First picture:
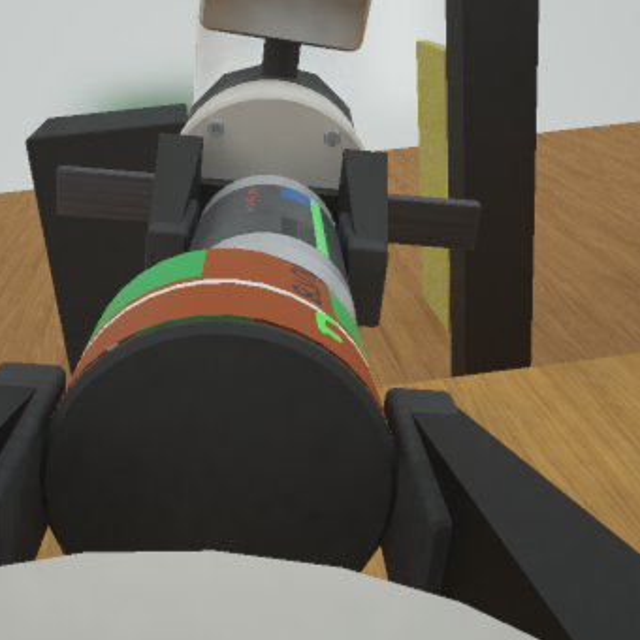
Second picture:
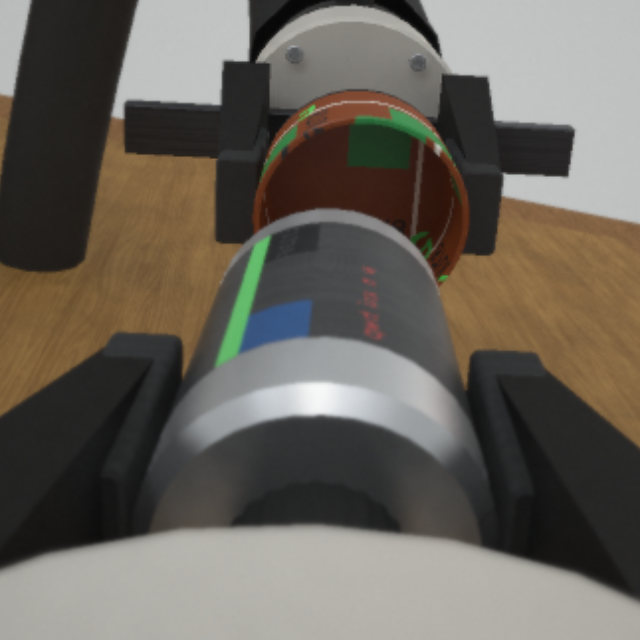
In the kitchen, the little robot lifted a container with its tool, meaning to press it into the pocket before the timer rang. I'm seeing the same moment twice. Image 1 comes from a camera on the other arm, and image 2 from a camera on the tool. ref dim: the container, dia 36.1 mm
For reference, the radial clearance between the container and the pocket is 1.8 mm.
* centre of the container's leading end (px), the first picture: (262,337)
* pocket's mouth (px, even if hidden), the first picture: (227,379)
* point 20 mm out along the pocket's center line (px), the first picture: (231,323)
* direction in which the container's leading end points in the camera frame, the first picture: [-0.02, 0.29, -0.96]
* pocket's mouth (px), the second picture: (361,222)
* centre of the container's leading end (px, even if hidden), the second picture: (329,309)
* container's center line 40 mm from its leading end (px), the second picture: (320,465)
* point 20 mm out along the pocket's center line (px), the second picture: (366,265)
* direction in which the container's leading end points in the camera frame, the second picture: [-0.02, -0.27, 0.96]
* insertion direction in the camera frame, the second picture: [-0.05, -0.29, 0.95]
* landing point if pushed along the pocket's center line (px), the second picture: (329,246)
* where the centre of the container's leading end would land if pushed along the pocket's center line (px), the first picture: (263,412)

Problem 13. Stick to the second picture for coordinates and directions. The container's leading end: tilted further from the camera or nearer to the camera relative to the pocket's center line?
further

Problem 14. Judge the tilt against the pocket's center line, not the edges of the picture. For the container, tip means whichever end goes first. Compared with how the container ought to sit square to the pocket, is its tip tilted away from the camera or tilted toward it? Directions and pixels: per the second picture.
Away from the camera

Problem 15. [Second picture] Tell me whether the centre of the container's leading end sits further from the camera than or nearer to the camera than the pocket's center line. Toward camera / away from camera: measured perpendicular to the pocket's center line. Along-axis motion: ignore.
further

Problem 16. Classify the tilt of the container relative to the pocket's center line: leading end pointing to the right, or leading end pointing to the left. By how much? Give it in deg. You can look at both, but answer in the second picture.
right, 1.3°

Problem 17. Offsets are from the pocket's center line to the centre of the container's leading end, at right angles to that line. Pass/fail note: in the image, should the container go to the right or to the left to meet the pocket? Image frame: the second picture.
To the right

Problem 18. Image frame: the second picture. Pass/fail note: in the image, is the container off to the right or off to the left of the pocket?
Off to the left

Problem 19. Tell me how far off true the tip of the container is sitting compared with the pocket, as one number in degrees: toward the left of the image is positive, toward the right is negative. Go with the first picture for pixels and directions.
1.6°

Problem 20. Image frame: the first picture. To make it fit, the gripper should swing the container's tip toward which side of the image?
Right
